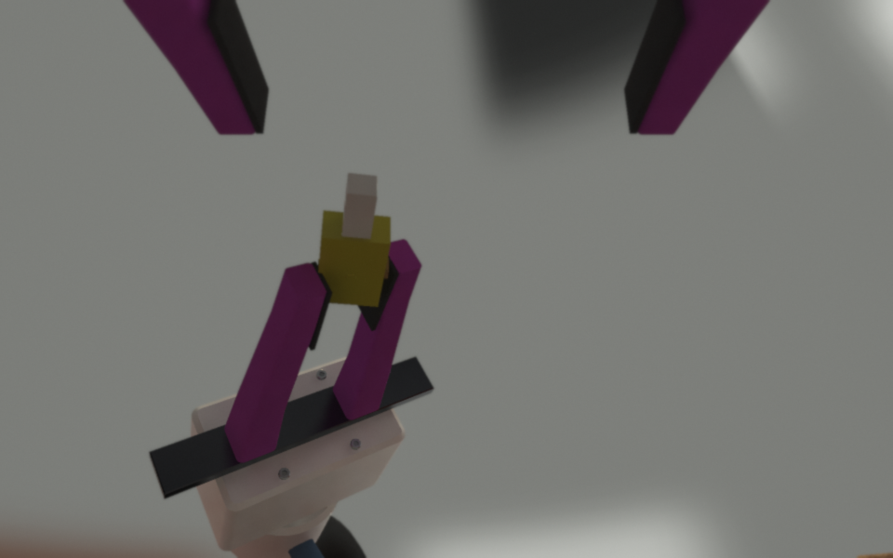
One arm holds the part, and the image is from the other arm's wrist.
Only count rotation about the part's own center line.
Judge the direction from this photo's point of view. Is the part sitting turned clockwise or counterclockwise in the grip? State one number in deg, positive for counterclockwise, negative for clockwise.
-28
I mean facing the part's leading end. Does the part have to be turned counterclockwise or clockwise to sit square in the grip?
Counterclockwise
